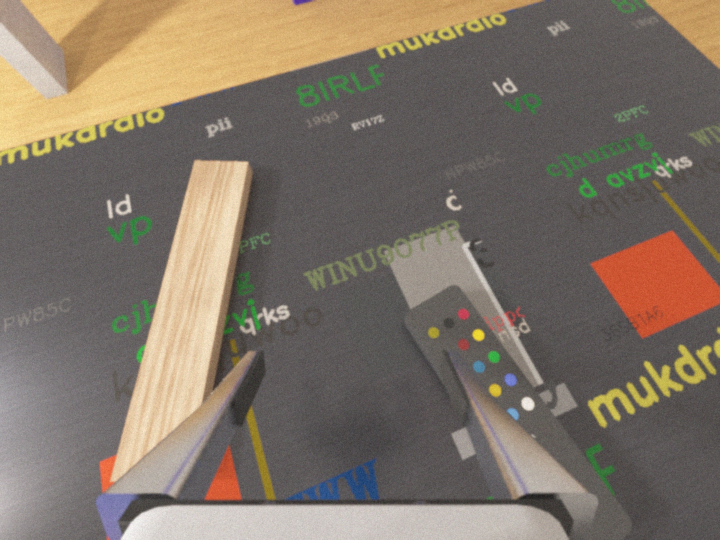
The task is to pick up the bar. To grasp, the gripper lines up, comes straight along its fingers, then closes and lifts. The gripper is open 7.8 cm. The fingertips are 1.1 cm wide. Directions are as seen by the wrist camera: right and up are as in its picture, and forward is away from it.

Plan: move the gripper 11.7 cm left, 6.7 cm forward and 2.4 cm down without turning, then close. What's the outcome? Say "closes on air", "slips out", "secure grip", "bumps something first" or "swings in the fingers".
secure grip
